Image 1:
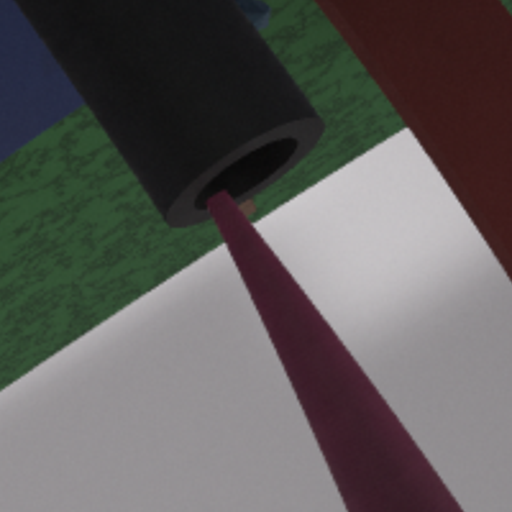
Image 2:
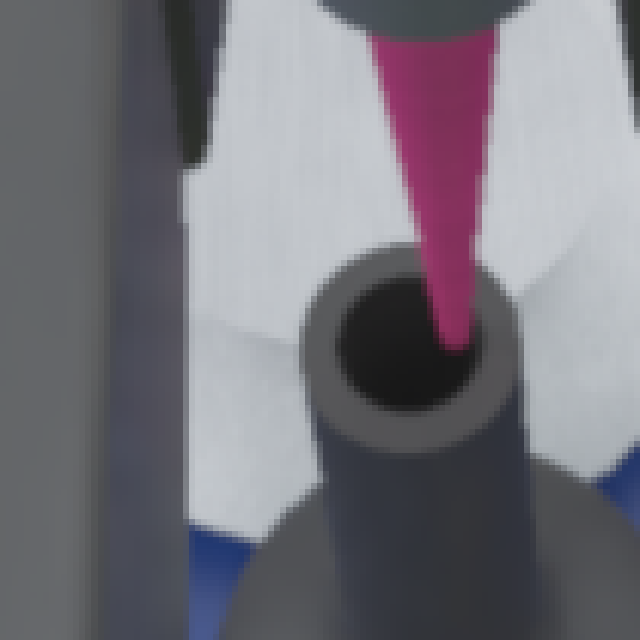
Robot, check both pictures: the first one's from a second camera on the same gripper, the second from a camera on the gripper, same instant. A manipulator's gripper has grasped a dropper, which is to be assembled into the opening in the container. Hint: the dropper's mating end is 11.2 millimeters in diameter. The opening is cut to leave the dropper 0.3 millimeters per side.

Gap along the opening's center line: 0.3 mm
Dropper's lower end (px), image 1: (215, 196)
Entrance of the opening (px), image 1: (246, 174)
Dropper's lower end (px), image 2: (455, 336)
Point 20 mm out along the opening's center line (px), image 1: (362, 351)
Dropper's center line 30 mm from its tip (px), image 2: (436, 68)
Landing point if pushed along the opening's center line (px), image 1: (213, 194)
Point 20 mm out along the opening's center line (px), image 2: (391, 197)
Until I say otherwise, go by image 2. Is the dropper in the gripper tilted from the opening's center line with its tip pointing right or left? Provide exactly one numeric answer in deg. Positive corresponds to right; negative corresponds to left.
-1
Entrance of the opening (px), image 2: (409, 342)
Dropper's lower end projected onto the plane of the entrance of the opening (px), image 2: (456, 338)
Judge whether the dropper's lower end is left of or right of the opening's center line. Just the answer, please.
Right
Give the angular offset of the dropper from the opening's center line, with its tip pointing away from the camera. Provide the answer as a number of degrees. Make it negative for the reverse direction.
-7
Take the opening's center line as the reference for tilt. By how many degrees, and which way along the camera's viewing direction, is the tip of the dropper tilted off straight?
7° toward the camera
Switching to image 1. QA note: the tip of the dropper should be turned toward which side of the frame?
Left
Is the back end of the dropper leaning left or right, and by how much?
Left, 2°
